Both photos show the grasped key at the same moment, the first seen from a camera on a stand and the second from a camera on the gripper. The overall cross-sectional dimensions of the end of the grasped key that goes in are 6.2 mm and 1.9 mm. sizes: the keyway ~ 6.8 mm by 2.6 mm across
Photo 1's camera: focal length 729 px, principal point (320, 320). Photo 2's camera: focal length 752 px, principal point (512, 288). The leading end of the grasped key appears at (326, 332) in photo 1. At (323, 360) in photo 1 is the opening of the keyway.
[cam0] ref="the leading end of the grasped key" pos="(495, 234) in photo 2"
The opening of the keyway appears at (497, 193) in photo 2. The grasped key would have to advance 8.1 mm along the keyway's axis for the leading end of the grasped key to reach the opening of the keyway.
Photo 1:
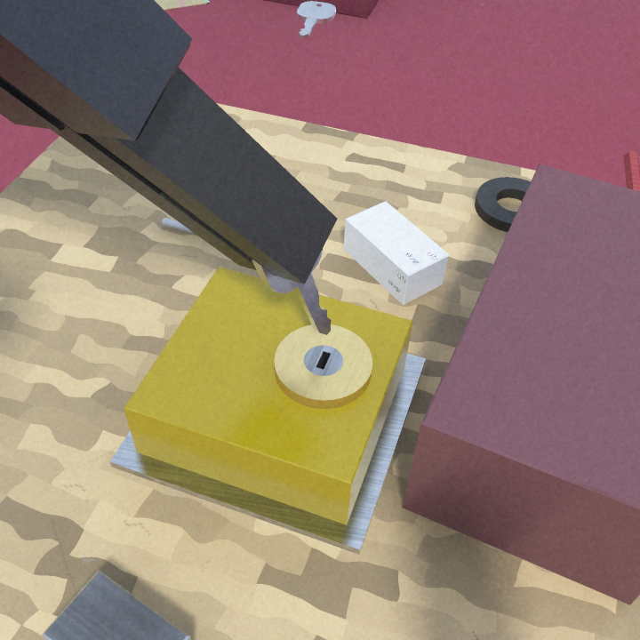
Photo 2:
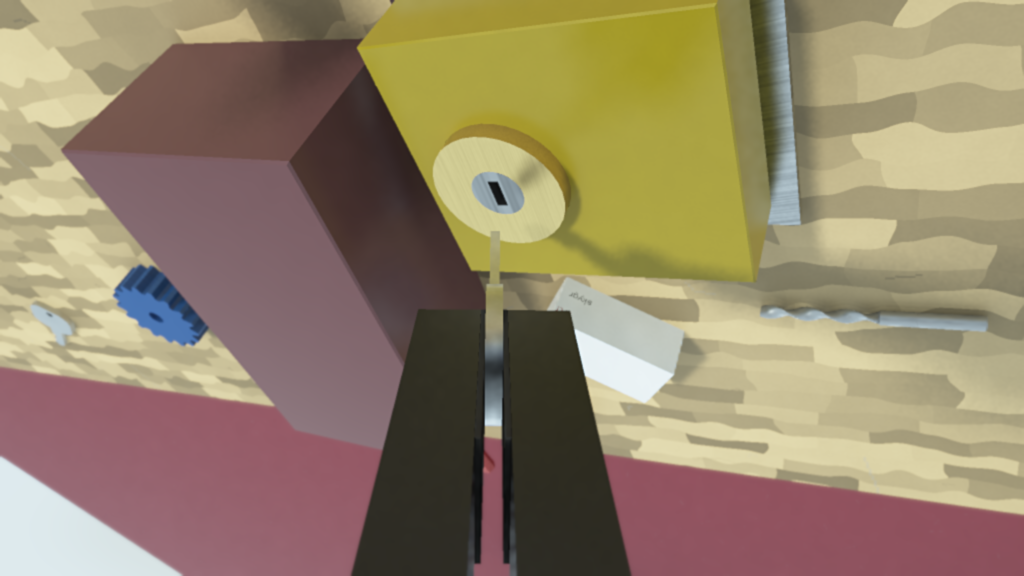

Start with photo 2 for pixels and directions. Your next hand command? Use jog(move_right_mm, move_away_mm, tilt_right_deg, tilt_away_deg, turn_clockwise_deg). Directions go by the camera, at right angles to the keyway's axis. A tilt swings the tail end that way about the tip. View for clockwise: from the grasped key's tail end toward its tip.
jog(-3.4, -2.9, -16, 14, -19)
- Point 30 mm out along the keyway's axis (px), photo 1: (326, 292)
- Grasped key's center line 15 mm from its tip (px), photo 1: (309, 295)
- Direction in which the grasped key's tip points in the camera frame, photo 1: [0.33, 0.72, 0.62]
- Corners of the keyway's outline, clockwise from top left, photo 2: (487, 181), (497, 181), (508, 205), (497, 205)
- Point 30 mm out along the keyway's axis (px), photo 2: (443, 298)
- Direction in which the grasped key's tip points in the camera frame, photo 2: [-0.01, -0.70, 0.71]
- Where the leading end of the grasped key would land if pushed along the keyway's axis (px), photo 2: (508, 208)
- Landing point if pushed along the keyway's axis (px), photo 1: (325, 349)
